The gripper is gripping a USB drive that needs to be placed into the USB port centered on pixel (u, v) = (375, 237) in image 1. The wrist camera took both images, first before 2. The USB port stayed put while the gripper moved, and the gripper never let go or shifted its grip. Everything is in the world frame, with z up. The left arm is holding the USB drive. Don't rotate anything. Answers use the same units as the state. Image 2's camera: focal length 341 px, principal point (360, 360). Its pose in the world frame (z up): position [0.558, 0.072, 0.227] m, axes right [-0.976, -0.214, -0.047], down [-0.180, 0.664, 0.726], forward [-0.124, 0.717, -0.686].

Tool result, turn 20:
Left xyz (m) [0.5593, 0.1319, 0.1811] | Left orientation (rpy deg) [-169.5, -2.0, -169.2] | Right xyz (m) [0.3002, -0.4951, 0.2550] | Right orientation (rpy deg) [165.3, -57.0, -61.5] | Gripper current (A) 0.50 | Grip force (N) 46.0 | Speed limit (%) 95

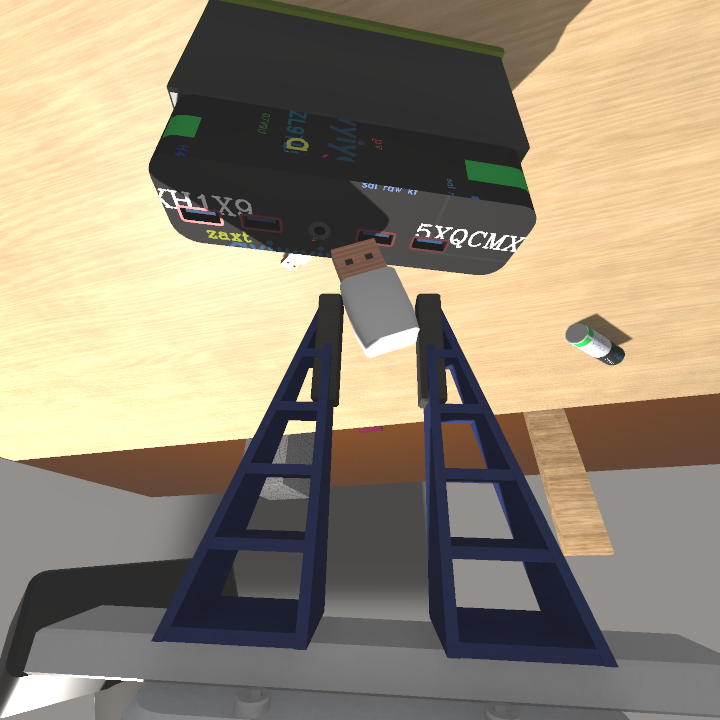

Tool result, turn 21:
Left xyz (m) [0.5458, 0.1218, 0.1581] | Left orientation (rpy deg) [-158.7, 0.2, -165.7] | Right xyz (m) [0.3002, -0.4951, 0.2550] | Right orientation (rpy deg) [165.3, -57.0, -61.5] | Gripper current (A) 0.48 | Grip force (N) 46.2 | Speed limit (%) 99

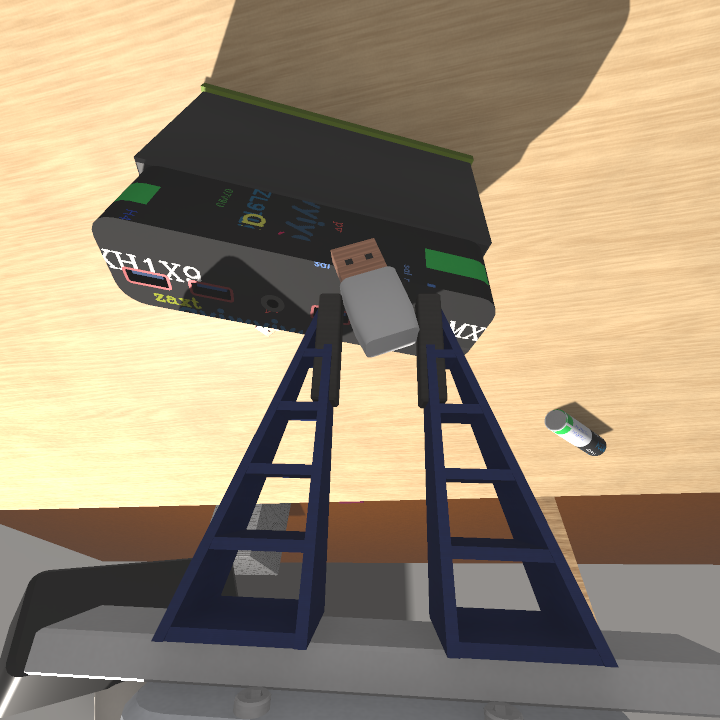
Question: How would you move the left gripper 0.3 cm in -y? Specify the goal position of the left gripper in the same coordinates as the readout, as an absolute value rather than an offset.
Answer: [0.5458, 0.1188, 0.1581]
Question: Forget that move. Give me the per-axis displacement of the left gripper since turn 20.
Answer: [-0.0135, -0.0101, -0.0230]
